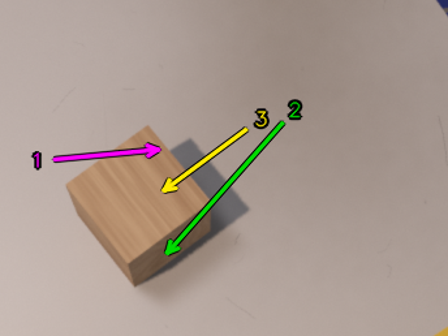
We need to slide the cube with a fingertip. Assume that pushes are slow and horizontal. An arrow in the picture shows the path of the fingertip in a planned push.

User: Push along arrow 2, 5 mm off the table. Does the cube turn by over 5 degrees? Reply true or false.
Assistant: true
